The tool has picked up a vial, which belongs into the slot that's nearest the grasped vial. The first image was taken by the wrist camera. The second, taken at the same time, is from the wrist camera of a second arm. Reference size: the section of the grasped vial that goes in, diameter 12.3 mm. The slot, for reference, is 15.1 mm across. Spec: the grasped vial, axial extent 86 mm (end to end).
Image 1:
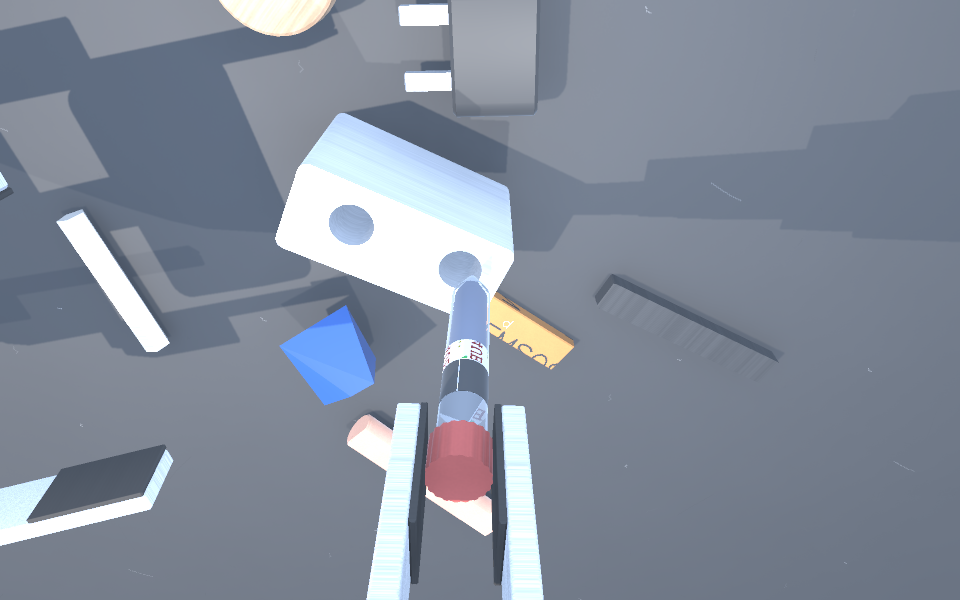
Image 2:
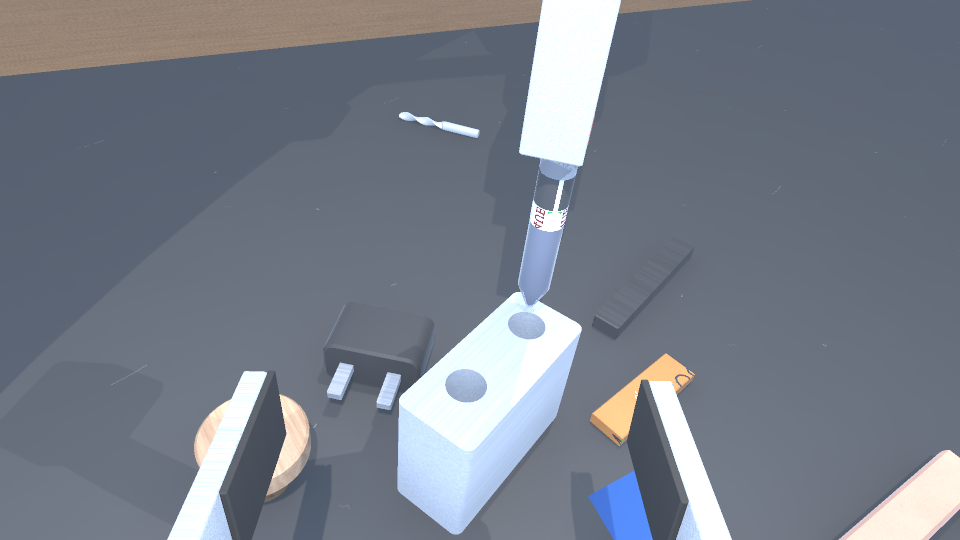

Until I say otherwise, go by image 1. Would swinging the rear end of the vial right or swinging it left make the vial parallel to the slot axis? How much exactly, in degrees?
1° right
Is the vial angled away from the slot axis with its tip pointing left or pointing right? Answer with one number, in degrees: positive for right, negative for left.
1
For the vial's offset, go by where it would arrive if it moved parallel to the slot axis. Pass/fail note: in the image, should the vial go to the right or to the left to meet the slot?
To the left
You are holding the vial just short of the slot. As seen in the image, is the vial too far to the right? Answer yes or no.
Yes
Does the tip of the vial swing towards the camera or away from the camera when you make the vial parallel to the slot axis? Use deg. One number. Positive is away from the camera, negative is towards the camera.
0
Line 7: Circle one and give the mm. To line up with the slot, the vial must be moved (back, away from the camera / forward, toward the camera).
Back, away from the camera, 1 mm
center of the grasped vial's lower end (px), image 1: (472, 279)
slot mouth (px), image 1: (460, 270)
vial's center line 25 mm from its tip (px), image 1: (469, 321)
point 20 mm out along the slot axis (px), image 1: (457, 301)
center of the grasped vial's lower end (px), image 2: (529, 304)
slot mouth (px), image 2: (526, 325)
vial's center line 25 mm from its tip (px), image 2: (539, 257)
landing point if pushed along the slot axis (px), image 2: (526, 317)
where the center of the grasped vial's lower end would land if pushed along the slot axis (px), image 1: (472, 268)
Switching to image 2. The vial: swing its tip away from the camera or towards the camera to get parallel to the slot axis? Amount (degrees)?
1° towards
